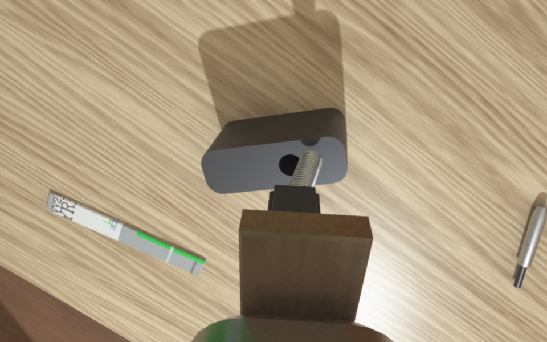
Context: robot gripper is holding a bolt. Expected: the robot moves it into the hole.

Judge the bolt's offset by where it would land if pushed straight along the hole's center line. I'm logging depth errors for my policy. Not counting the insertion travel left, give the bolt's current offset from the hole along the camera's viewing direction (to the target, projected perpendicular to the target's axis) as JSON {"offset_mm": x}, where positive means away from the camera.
{"offset_mm": -8}
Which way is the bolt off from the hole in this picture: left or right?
right
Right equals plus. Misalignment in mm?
9 mm
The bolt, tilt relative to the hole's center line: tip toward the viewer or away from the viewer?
Toward
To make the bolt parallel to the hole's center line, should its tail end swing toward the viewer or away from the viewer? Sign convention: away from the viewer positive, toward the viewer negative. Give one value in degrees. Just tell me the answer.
-5.7
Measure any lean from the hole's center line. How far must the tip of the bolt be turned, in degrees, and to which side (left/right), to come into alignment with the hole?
6.1 degrees, left
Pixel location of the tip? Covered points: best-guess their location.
x=311, y=159
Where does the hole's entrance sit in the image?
x=290, y=165
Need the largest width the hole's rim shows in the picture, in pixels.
24 px
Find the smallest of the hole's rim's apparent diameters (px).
22 px
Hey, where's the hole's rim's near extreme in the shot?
x=292, y=154
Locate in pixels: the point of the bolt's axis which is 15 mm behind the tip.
x=304, y=178
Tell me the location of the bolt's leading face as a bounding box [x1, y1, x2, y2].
[300, 150, 322, 169]
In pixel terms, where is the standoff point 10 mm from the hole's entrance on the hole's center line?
x=288, y=175
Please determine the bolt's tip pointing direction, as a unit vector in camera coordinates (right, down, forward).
[0.26, -0.52, 0.81]
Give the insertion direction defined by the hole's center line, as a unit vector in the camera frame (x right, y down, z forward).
[0.15, -0.46, 0.88]
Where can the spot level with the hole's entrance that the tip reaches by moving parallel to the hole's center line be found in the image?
x=312, y=153
